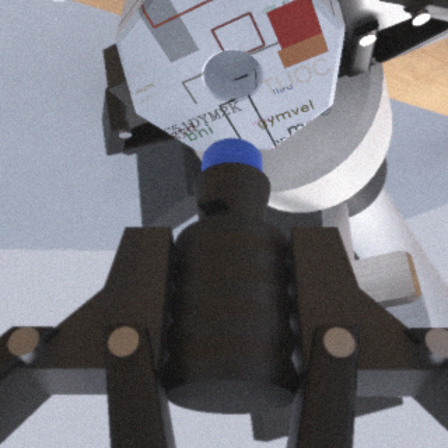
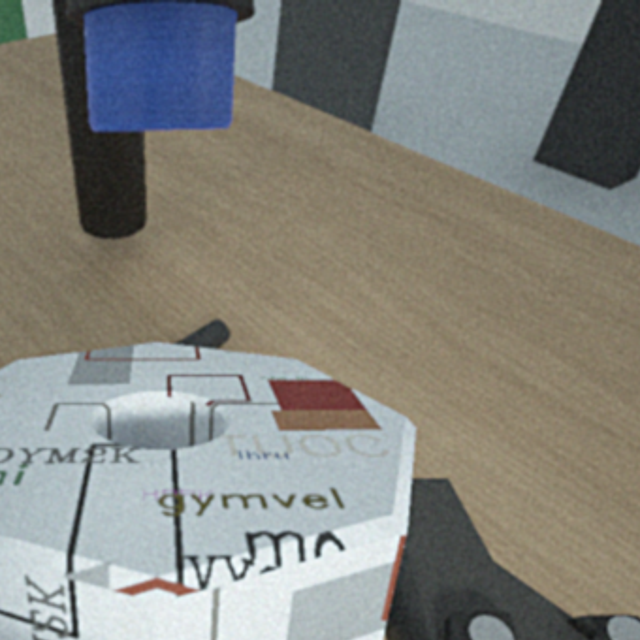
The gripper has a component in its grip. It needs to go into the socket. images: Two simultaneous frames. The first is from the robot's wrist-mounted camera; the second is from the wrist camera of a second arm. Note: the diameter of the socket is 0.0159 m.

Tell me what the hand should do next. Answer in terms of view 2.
It's lined up and straight, so push it straight in.
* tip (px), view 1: (232, 158)
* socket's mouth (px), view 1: (232, 77)
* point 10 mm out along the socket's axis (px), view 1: (232, 101)
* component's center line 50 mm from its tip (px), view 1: (230, 375)
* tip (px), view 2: (160, 129)
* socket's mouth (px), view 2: (160, 417)
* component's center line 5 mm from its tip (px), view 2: (160, 69)
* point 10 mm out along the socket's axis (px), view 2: (160, 337)
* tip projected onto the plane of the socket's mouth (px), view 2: (160, 416)
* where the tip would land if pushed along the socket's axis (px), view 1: (232, 76)
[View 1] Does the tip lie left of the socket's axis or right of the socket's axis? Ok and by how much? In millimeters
left, 0.1 mm
